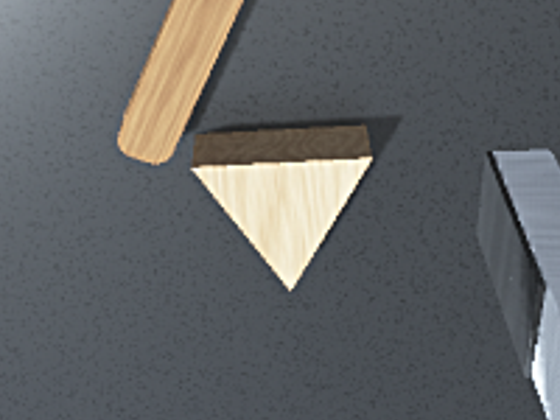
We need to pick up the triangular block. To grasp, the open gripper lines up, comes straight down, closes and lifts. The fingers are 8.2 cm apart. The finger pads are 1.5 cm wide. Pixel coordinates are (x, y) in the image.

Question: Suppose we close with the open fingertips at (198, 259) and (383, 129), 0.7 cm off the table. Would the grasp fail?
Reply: No.
